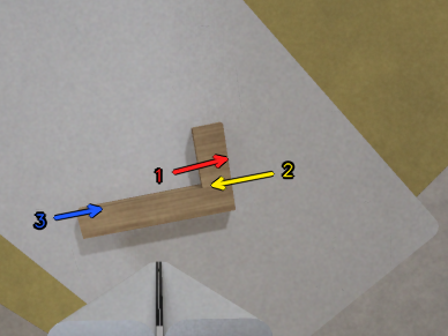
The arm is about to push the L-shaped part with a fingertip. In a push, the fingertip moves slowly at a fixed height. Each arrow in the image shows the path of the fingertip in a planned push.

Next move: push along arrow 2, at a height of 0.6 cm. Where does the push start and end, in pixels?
From (272, 173) to (213, 185)

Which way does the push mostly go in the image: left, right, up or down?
left

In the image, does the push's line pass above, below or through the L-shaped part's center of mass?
Through it

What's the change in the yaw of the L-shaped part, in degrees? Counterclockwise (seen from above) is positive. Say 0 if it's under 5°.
0
